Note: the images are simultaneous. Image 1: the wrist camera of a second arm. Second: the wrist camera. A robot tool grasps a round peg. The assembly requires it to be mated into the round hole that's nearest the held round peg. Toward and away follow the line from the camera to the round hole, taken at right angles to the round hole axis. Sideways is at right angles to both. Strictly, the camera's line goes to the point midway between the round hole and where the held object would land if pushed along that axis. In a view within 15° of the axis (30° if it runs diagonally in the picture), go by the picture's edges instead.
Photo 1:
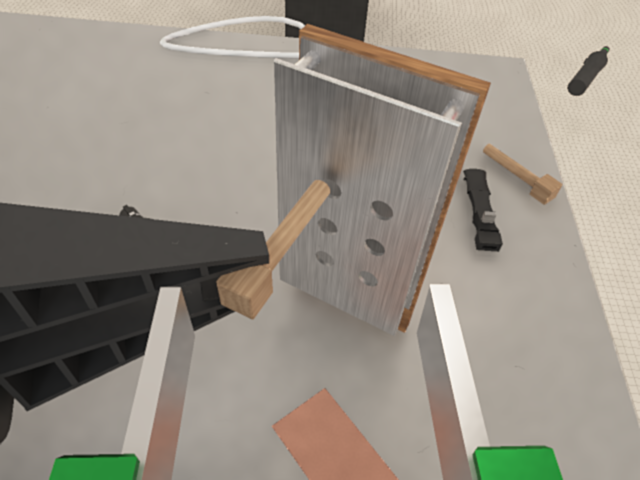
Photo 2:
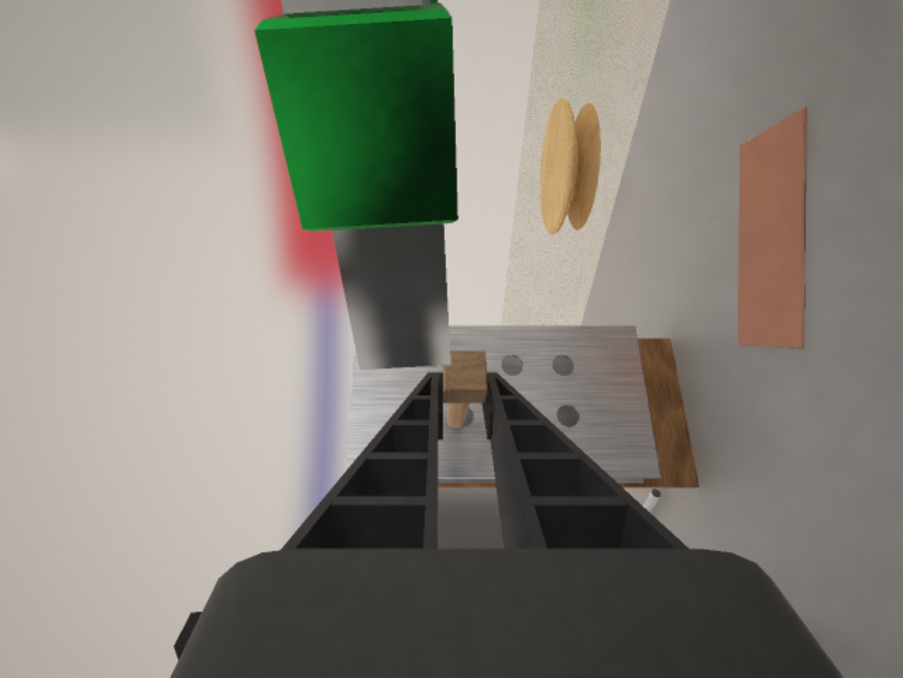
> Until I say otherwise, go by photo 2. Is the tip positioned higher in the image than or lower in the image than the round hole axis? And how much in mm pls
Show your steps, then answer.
Tip at [455, 418], round hole at [462, 415]
Gap along the axis ≈ 3.8 mm
Pushed straight in, it lands at [455, 420]
Its miss has a component of 5.0 px down in the image
Scale that way ≈ 2.55 px/mm
Offset = 5.0 / 2.55 = 2.0 mm
Answer: lower, 2.0 mm

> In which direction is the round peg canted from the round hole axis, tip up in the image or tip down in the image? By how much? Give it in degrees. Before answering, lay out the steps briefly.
Tip at [455, 418]
50 mm back along its center line: [464, 376]
If it were straight, that would be at [460, 380]
The difference has a component of 3.7 px up in the image
At about 3.37 px/mm, that's 3.7 / 3.37 = 1.1 mm
Its rear end leans asin(1.1 / 50) = 1° that way, so its tip points down in the image
Answer: down, 1°

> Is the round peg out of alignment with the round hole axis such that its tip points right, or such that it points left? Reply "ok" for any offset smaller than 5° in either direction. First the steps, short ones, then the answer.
Tip at [455, 418]
50 mm back along its center line: [464, 376]
If it were straight, that would be at [460, 380]
The difference has a component of 3.3 px right
At about 3.5 px/mm, that's 3.3 / 3.5 = 0.9 mm
Its rear end leans asin(0.9 / 50) = 1° that way, so its tip points left
Answer: ok

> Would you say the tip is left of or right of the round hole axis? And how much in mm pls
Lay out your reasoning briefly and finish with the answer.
Tip at [455, 418], round hole at [462, 415]
Gap along the axis ≈ 3.8 mm
Pushed straight in, it lands at [455, 420]
Its miss has a component of 7.2 px left
Scale that way ≈ 2.57 px/mm
Offset = 7.2 / 2.57 = 2.8 mm
Answer: left, 2.8 mm
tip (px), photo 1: [321, 187]
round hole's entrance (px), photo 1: [330, 189]
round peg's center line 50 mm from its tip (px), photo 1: [244, 289]
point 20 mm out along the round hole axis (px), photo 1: [302, 223]
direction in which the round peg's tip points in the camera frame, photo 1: [0.47, -0.67, 0.57]
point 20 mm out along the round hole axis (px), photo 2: [464, 402]
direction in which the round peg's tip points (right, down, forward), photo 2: [-0.02, 0.40, 0.92]
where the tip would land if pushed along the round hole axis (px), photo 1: [326, 181]
